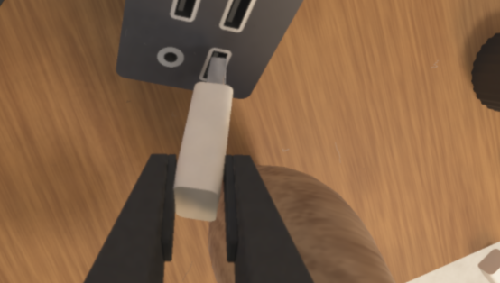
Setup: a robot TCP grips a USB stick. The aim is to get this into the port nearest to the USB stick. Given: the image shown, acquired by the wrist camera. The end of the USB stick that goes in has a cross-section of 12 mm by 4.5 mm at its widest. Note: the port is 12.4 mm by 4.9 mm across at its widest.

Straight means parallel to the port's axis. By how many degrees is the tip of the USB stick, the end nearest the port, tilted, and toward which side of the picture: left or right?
8.7° to the right
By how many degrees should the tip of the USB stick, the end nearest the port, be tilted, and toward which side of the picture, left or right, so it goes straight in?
8.7° to the left
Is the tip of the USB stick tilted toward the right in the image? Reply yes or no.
yes
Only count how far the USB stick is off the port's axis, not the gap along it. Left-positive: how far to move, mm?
1.0 mm
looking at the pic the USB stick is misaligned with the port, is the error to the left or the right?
to the right
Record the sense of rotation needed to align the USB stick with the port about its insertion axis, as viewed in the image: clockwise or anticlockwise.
clockwise
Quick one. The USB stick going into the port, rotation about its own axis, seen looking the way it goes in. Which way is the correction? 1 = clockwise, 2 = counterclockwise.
1
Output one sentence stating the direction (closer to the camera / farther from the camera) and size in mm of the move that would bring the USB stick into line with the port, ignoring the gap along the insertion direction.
Move it 3.4 mm farther from the camera.
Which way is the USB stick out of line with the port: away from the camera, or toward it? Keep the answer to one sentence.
It is out of line toward the camera.
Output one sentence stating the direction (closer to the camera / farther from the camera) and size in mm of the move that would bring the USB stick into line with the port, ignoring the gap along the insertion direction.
Move it 3.4 mm farther from the camera.
